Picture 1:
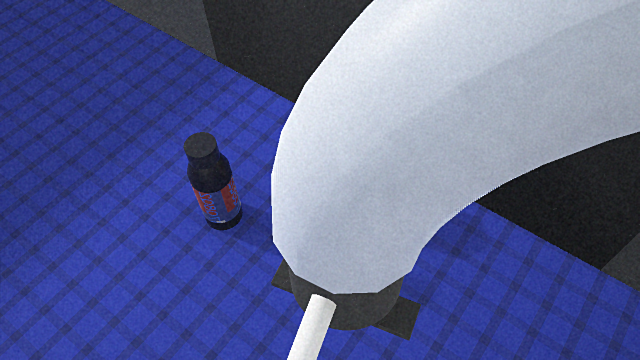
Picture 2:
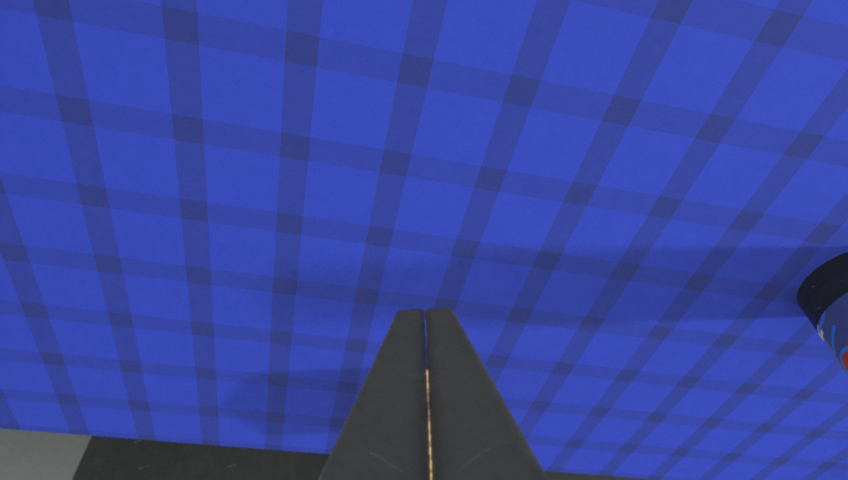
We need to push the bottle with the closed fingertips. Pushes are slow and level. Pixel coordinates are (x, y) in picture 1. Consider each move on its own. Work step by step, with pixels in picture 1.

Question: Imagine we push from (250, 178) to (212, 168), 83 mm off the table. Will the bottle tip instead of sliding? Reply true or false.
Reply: Center of mass: (214, 186)
The push is 83 mm up, and the edge of the base is 20 mm past the center of mass.
Tipping takes table friction over about 0.2, and most tables have more.
Answer: true

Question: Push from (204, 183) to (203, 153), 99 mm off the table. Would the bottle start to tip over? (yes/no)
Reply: Center of mass: (214, 186)
The push is 99 mm up, and the edge of the base is 19 mm past the center of mass.
Tipping takes table friction over about 0.2, and most tables have more.
Answer: yes
